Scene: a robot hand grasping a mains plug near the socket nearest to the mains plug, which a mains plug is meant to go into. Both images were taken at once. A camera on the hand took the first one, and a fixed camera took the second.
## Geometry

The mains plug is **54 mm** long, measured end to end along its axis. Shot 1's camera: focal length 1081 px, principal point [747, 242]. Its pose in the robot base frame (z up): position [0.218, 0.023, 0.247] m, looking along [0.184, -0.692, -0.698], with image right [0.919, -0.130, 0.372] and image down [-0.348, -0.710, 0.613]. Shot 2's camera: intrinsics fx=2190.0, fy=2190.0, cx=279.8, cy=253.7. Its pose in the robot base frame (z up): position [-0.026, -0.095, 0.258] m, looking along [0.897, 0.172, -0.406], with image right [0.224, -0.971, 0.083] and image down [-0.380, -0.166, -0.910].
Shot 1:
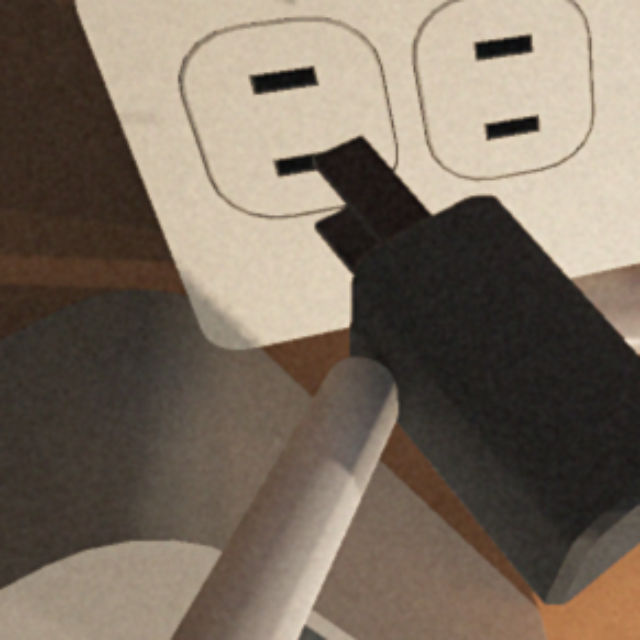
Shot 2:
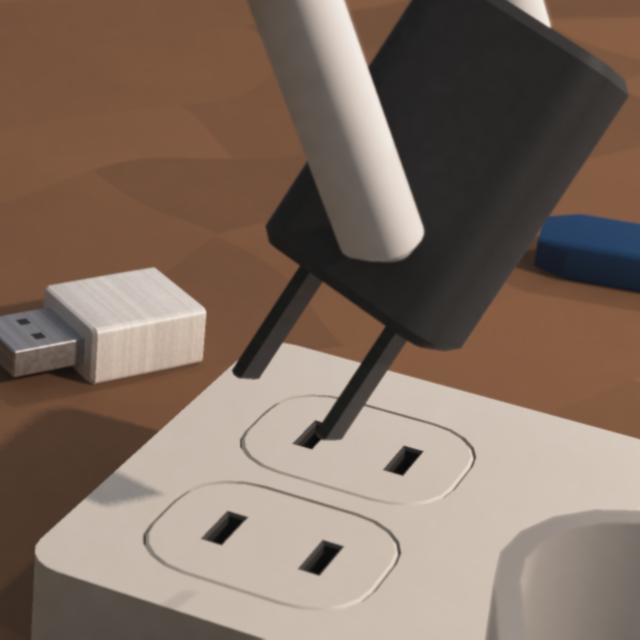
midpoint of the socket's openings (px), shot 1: [295, 123]
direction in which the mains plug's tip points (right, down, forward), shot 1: [-0.68, -0.69, 0.25]
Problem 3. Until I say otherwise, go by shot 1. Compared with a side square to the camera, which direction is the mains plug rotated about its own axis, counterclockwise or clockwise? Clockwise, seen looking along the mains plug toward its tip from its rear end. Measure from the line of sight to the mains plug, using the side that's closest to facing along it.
clockwise
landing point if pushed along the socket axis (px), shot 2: [273, 525]
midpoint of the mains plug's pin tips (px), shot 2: [285, 407]
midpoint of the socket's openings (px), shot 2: [272, 542]
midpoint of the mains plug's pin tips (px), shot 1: [336, 181]
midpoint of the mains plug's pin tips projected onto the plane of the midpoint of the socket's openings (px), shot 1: [322, 109]
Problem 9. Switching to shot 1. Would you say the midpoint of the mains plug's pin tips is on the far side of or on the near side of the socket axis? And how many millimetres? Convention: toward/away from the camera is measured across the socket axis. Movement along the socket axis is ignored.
1.7 mm to the near side
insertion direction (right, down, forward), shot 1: [-0.37, -0.61, 0.70]
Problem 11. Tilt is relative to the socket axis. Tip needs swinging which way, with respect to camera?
Away from the camera.
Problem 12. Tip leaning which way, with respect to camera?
Toward the camera.
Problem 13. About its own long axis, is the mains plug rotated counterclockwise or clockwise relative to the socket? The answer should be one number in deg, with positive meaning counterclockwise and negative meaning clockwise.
-4
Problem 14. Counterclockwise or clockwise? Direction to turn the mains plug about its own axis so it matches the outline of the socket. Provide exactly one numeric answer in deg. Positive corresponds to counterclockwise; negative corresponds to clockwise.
+4
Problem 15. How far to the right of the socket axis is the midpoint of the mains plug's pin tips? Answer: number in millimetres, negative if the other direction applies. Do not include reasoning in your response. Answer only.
+3.5
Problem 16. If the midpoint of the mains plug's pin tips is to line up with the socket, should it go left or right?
left
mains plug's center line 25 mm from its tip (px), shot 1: [466, 333]
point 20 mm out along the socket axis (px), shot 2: [286, 394]
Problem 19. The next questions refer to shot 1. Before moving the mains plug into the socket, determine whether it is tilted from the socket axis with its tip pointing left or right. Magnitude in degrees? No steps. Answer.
25° left
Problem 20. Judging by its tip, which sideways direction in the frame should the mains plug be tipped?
Right
